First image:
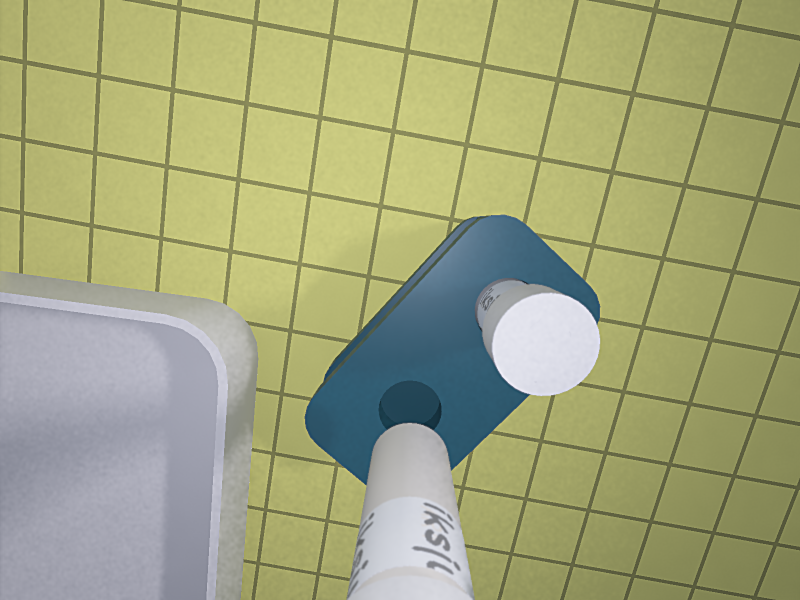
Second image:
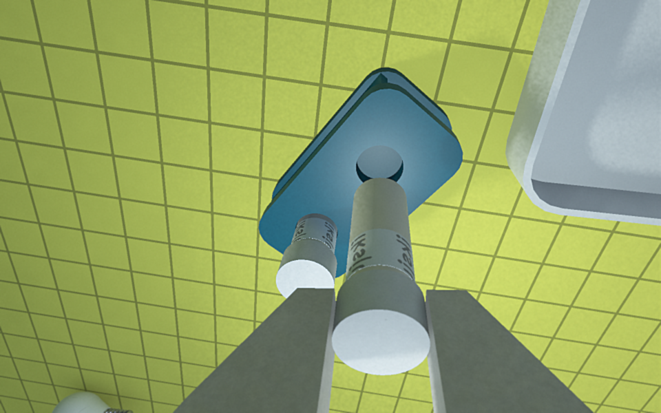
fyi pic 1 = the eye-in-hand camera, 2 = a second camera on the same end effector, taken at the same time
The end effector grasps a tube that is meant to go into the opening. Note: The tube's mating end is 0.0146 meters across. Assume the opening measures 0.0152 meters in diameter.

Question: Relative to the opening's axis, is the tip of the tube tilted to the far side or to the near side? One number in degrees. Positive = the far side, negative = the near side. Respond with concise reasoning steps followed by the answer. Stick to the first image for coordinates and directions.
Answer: Tip at (409, 456)
30 mm back along its center line: (410, 578)
If it were straight, that would be at (409, 588)
The difference has a component of 9.1 px to the near side
At about 6.97 px/mm, that's 9.1 / 6.97 = 1.3 mm
Its rear end leans asin(1.3 / 30) = 2° that way, so its tip points to the far side
Final answer: 2
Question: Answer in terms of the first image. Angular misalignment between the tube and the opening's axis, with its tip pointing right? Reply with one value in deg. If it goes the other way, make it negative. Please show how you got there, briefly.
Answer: Tip at (409, 456)
30 mm back along its center line: (410, 578)
If it were straight, that would be at (409, 588)
The difference has a component of 1.0 px right
At about 8.08 px/mm, that's 1.0 / 8.08 = 0.1 mm
Its rear end leans asin(0.1 / 30) = 0° that way
Final answer: 0
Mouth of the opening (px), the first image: (410, 410)
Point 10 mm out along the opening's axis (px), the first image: (410, 430)
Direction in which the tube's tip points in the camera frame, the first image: [0.02, -0.14, 0.99]
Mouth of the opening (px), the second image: (379, 167)
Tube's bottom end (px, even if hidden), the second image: (379, 199)
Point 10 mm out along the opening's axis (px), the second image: (379, 181)
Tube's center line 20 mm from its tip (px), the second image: (380, 242)
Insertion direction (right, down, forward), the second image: [0.10, -0.50, 0.86]
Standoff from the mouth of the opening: 20.6 mm
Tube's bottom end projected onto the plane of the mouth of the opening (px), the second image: (379, 167)
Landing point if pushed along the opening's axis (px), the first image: (410, 410)
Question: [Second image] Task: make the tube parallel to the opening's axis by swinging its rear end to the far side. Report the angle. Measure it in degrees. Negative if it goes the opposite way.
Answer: -2
